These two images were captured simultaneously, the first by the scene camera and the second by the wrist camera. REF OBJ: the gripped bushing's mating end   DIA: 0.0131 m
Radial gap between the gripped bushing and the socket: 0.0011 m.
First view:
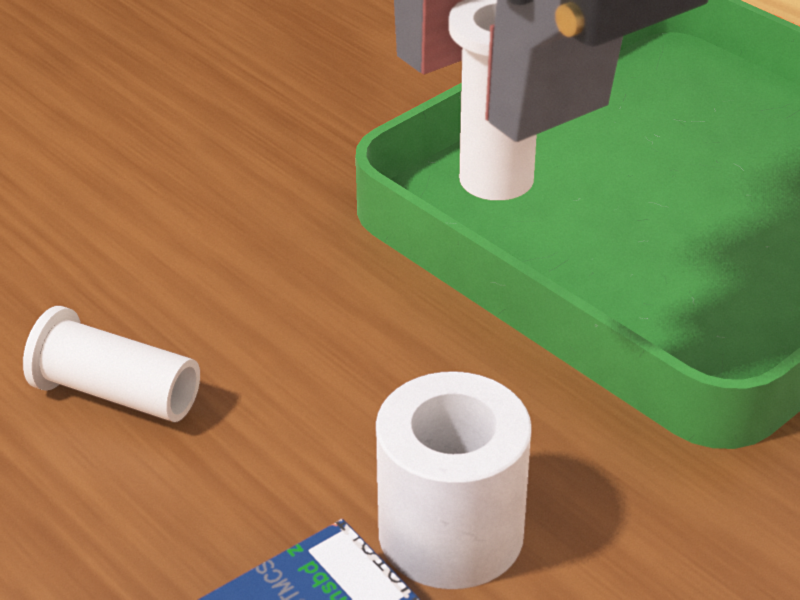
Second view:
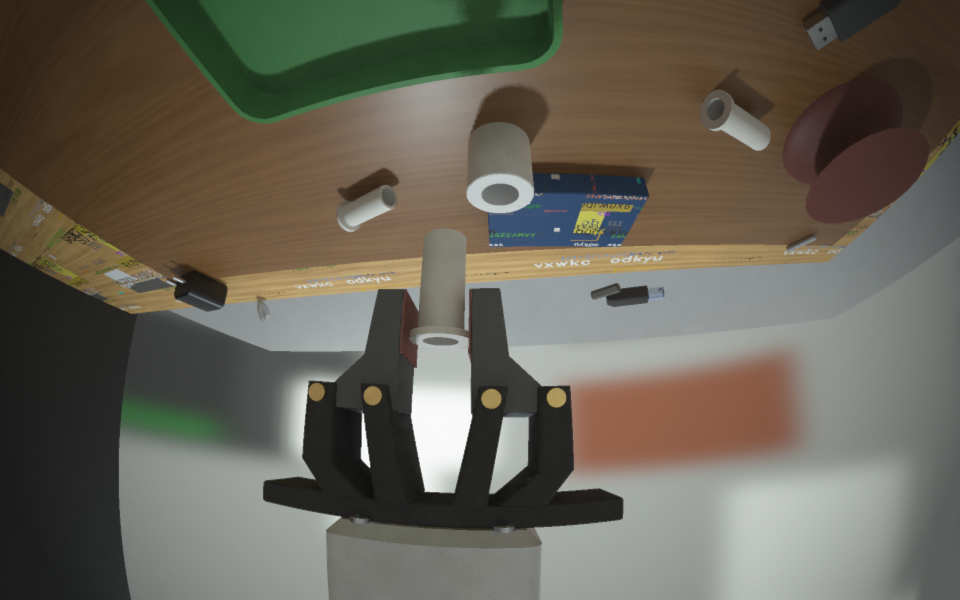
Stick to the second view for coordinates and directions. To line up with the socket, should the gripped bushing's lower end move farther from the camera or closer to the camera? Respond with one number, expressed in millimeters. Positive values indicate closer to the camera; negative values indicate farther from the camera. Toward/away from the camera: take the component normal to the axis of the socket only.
-22

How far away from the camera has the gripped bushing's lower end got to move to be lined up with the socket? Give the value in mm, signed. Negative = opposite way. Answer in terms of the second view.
+22

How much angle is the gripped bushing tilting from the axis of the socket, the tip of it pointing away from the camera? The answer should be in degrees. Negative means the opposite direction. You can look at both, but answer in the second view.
0

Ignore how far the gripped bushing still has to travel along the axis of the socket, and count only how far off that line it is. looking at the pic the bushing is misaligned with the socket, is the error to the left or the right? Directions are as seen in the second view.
to the left

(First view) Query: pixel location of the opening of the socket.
(453, 423)

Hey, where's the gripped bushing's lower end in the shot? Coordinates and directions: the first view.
(496, 178)

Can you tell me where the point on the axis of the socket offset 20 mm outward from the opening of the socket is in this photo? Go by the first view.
(455, 339)

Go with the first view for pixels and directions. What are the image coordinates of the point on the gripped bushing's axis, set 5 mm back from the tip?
(497, 154)

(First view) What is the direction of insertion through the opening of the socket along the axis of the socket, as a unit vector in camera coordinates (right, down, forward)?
[0.01, 0.76, 0.65]

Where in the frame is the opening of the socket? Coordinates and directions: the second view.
(500, 195)

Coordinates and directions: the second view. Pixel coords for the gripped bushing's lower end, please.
(445, 239)

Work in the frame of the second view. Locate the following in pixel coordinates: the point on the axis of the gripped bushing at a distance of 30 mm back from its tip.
(440, 334)

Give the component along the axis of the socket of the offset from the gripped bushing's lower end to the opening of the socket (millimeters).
33 mm

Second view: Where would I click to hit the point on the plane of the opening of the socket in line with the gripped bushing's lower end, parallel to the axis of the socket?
(450, 158)

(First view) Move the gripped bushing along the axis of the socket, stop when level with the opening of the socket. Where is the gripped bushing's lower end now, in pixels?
(490, 319)

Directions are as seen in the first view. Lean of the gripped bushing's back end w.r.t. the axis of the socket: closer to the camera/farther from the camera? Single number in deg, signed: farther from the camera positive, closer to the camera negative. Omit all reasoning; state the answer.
0
